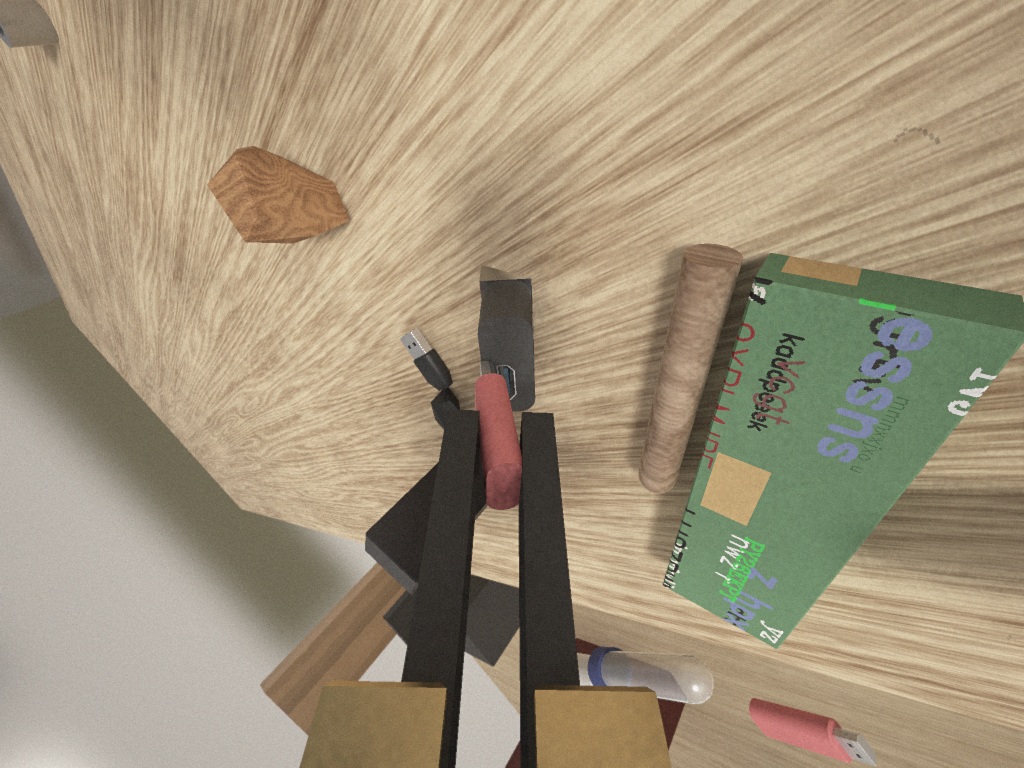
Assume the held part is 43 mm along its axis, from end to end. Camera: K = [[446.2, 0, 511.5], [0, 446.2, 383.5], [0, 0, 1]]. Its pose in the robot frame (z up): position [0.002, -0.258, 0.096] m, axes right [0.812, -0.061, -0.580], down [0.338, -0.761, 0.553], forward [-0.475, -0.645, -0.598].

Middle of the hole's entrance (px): (506, 383)
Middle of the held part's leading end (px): (487, 377)
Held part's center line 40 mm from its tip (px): (503, 477)
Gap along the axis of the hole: 1.7 mm
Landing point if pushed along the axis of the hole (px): (487, 374)
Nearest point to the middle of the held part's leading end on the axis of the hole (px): (506, 386)
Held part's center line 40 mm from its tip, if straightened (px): (479, 477)

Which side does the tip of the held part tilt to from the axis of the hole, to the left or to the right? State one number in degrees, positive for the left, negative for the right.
9

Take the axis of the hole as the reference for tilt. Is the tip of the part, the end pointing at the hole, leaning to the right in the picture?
No

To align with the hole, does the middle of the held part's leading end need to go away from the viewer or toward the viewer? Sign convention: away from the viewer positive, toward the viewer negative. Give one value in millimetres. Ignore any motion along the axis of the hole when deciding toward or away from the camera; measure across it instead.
3.3

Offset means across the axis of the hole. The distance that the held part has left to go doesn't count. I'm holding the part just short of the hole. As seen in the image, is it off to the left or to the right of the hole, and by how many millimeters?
To the left, 6.6 mm

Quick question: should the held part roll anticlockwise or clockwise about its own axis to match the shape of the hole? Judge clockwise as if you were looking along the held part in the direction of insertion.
Anticlockwise

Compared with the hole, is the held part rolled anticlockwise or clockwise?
Clockwise

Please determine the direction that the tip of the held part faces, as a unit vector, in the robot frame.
[-0.69, 0.01, -0.72]

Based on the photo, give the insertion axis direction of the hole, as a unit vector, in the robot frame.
[-0.57, 0.00, -0.82]
